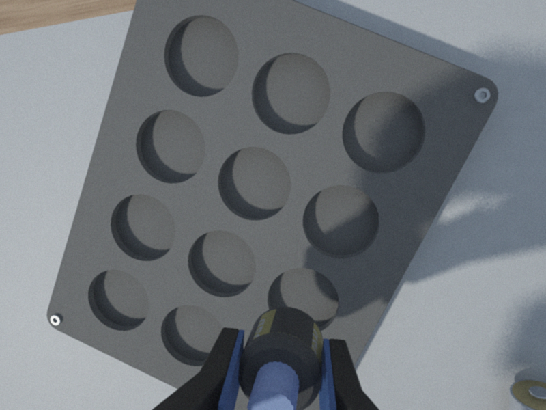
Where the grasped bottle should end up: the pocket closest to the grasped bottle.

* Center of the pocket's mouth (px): (302, 301)
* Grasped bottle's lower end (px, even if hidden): (287, 337)
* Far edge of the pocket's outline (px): (296, 333)
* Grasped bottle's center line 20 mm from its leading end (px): (279, 373)
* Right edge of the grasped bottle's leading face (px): (316, 344)
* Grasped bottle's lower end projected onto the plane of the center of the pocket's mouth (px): (293, 310)
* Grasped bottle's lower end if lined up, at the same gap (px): (298, 327)

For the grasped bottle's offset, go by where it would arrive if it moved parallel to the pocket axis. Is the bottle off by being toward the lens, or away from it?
Away from the lens, 4.4 mm.

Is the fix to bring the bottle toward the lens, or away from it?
Toward the lens, 4.4 mm.
